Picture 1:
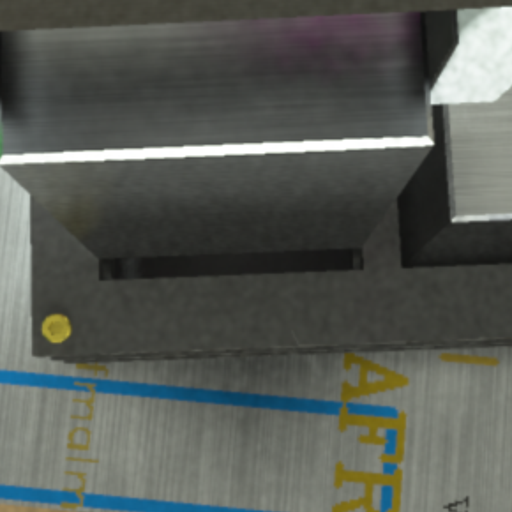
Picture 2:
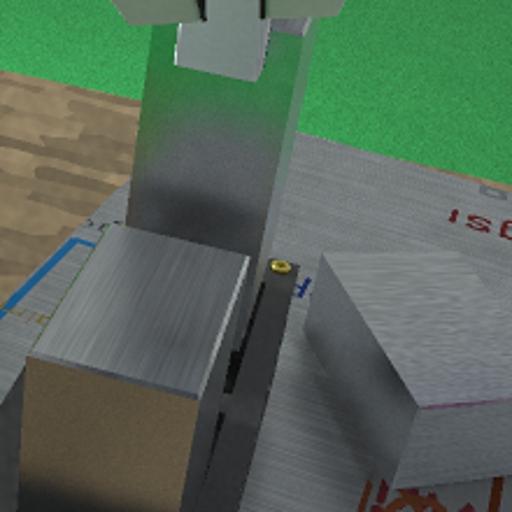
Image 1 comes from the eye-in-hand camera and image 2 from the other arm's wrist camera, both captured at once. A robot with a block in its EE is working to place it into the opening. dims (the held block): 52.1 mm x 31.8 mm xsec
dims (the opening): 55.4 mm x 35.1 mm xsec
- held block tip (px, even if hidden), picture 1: [226, 175]
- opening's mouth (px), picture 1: [227, 193]
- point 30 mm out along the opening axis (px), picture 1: [224, 159]
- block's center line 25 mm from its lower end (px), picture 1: [222, 143]
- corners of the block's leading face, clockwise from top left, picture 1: [98, 108], [348, 96], [356, 244], [102, 255]
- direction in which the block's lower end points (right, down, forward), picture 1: [0.03, 0.13, 0.99]
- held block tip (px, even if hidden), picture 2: [197, 284]
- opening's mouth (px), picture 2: [187, 318]
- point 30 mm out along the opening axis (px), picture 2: [203, 222]
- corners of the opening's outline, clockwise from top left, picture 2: [150, 254], [266, 282], [231, 394], [95, 359]
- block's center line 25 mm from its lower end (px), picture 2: [212, 201]
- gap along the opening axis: 11.4 mm
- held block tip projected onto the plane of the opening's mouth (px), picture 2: [191, 319]
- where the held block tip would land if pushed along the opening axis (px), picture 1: [227, 187]
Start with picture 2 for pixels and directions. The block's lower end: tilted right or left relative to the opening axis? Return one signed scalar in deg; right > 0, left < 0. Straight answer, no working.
0.0
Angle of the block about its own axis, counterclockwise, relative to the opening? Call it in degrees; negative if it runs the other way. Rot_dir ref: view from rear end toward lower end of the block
0.0
